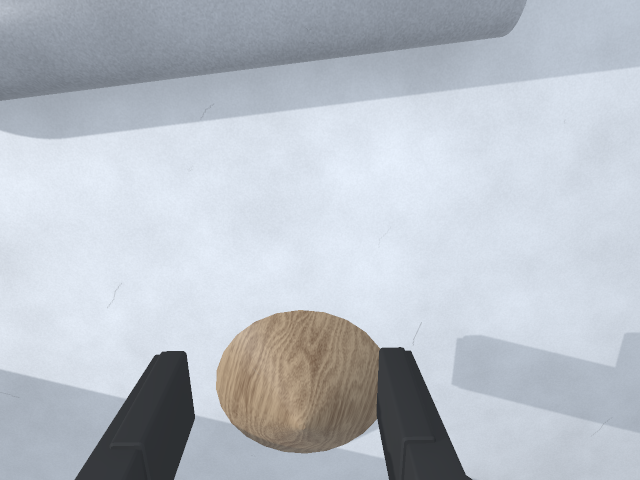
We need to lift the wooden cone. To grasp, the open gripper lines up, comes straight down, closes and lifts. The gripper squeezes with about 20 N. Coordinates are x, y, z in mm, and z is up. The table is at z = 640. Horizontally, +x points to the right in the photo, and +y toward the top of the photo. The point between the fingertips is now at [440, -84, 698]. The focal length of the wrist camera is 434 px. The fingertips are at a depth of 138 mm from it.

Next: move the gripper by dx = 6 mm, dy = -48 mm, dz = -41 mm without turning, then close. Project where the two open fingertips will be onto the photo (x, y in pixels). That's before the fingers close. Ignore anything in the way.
[240, 414] and [373, 411]

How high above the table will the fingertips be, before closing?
17 mm

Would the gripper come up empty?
Yes
